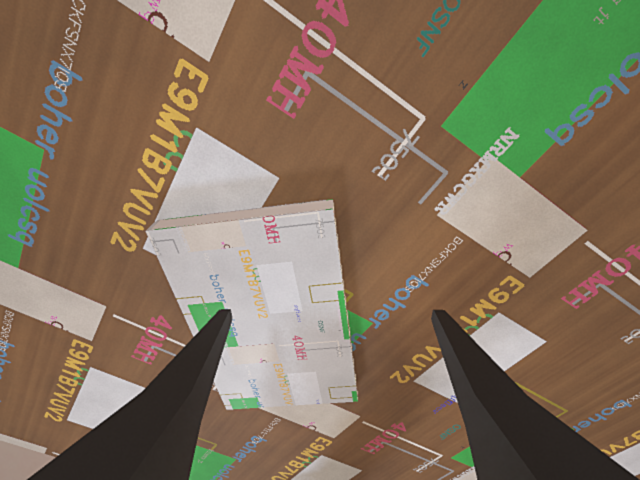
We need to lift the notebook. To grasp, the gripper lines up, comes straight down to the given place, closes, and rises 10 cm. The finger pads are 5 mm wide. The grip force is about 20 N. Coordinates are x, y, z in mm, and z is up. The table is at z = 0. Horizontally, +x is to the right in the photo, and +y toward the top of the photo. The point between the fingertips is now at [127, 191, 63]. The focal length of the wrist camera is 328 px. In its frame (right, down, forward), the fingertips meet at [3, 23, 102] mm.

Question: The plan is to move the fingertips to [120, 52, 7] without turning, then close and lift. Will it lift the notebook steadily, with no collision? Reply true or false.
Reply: false

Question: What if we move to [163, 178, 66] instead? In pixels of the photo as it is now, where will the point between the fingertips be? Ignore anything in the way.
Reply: [442, 351]

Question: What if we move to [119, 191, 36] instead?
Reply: [309, 265]

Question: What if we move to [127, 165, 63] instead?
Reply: [329, 369]

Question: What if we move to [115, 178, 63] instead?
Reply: [292, 342]
